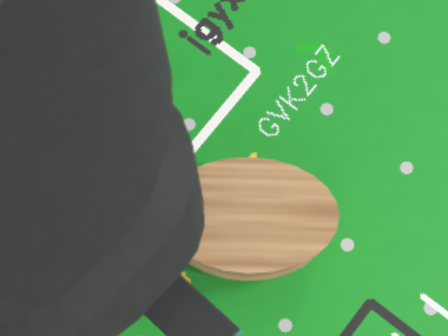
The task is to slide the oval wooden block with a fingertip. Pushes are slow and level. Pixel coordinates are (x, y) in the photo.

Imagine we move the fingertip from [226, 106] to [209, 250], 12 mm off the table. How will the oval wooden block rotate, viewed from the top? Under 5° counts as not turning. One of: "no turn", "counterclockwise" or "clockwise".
counterclockwise
